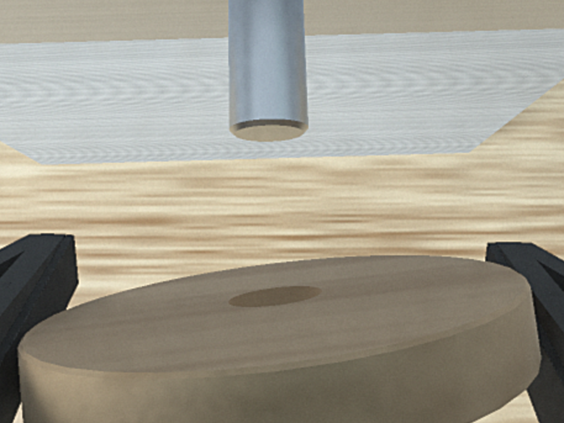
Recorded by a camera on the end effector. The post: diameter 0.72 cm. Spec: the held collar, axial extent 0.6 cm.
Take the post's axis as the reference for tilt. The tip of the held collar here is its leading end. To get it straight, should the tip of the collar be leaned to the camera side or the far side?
Lean it 11° to the far side.

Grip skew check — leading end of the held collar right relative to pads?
no

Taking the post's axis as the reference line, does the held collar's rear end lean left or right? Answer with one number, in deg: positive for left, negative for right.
-5

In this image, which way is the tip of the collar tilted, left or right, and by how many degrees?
Left, 5 degrees

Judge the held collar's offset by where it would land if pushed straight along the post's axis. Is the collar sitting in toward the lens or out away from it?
out
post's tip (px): (269, 133)
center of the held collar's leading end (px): (275, 295)
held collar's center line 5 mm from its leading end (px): (281, 353)
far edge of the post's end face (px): (269, 141)
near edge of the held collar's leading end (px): (283, 364)
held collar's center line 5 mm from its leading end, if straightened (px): (276, 356)
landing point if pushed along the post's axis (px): (271, 142)
